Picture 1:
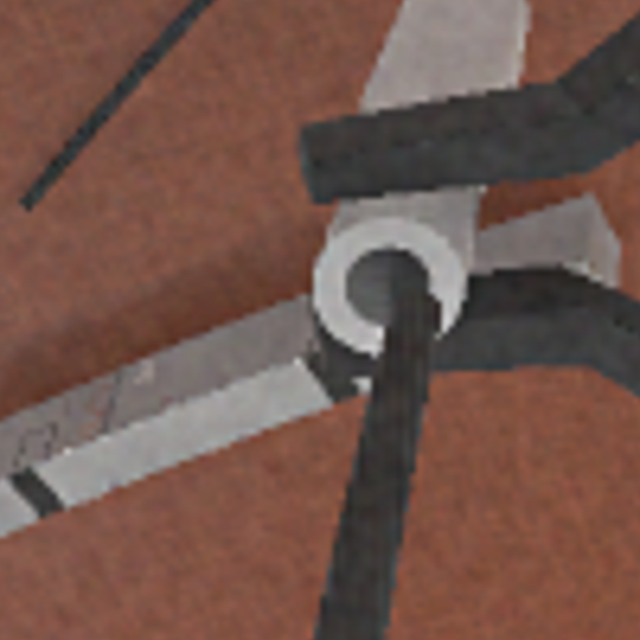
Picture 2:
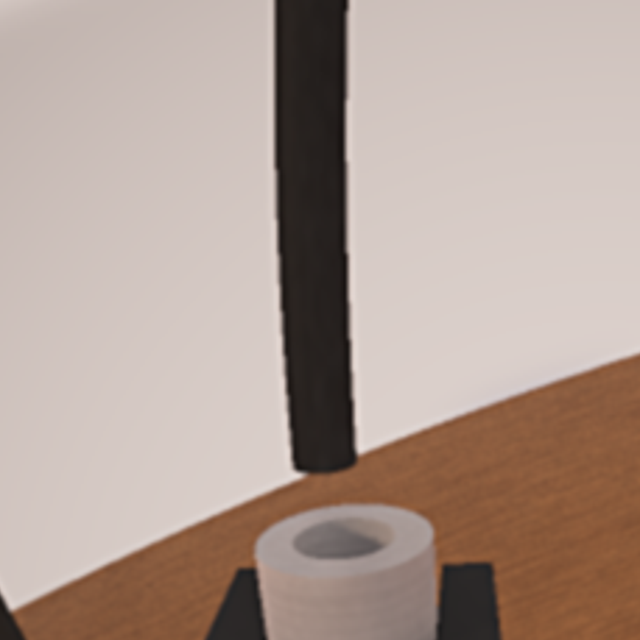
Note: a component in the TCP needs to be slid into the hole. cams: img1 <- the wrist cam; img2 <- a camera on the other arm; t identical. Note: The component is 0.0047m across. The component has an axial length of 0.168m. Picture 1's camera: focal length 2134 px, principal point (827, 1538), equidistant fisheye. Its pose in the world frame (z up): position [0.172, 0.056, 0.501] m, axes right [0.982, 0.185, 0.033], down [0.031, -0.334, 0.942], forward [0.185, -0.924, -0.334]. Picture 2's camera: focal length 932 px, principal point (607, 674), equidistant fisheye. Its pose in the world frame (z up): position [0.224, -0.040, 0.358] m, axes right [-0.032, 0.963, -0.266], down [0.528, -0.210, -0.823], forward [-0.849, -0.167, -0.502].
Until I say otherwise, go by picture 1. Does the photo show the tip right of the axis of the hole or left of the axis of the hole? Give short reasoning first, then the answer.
Tip at (416, 313), hole at (388, 287)
Gap along the axis ≈ 7.1 mm
Pushed straight in, it lands at (421, 288)
Its miss has a component of 33.2 px right
Scale that way ≈ 10.9 px/mm
Offset = 33.2 / 10.9 = 3.0 mm
Answer: right

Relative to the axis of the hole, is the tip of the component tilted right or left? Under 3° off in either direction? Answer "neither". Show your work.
Tip at (416, 313)
50 mm back along its center line: (366, 551)
If it were straight, that would be at (366, 551)
The difference has a component of 0.0 px left
At about 14.4 px/mm, that's 0.0 / 14.4 = 0.0 mm
Its rear end leans asin(0.0 / 50) = 0° that way
Answer: neither
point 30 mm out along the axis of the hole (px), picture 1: (357, 405)
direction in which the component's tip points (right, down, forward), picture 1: [-0.09, -0.79, 0.60]
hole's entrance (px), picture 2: (344, 537)
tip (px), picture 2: (324, 463)
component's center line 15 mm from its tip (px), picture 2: (312, 253)
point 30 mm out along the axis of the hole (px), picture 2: (325, 138)
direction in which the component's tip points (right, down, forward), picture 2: [-0.05, 0.85, 0.53]
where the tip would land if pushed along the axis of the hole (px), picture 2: (332, 554)
